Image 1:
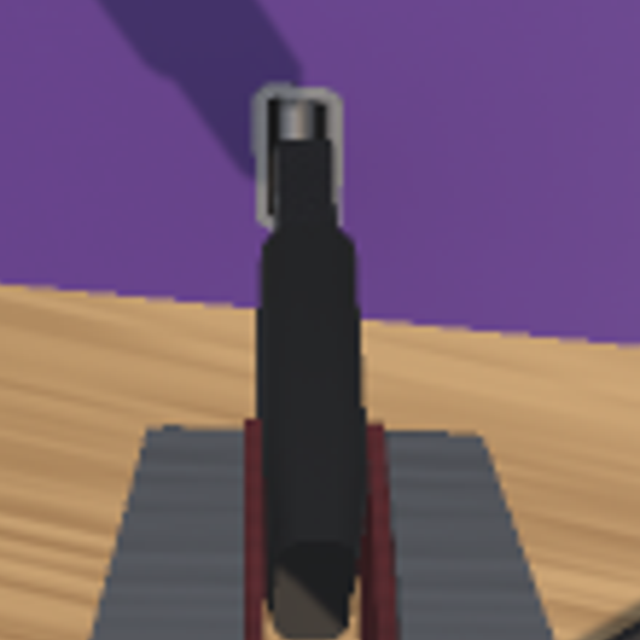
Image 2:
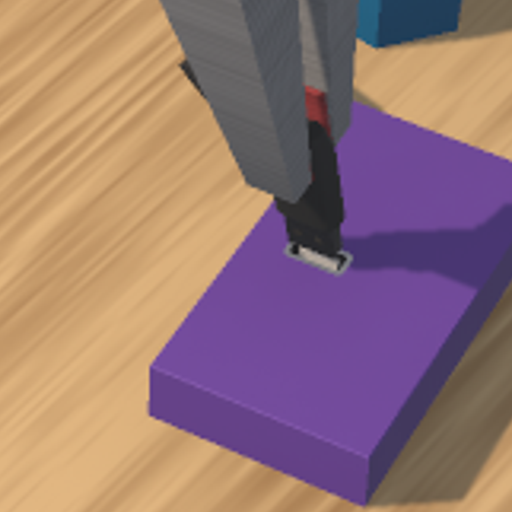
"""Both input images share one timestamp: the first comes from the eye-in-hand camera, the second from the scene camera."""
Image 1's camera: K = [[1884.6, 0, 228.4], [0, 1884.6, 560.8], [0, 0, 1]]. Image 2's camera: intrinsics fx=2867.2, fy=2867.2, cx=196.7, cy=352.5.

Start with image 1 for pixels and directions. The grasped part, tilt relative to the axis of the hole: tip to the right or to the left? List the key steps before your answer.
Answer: Tip at (301, 194)
30 mm back along its center line: (309, 464)
If it were straight, that would be at (241, 438)
The difference has a component of 73.4 px to the right
At about 13.48 px/mm, that's 73.4 / 13.48 = 5.4 mm
Its back end leans asin(5.4 / 30) = 10° that way, so its tip points to the left
Answer: left
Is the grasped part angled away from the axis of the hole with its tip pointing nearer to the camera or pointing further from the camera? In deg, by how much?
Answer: 3° nearer
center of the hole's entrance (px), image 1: (298, 162)
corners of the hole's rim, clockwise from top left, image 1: (268, 95), (330, 101), (327, 224), (268, 219)
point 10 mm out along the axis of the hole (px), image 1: (280, 233)
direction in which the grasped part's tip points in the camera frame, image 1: [0.00, -0.79, 0.61]
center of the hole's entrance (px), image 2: (318, 254)
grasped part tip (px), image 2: (315, 244)
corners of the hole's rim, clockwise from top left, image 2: (298, 237), (348, 257), (338, 271), (288, 251)
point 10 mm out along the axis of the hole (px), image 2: (320, 223)
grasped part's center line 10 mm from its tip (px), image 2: (311, 217)
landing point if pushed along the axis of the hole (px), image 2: (314, 256)
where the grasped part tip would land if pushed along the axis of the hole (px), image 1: (308, 167)
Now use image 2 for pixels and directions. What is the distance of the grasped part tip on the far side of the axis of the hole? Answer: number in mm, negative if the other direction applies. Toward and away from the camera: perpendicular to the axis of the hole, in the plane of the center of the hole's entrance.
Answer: -0.6
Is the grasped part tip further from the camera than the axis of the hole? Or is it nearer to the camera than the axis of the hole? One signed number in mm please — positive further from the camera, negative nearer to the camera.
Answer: -0.6
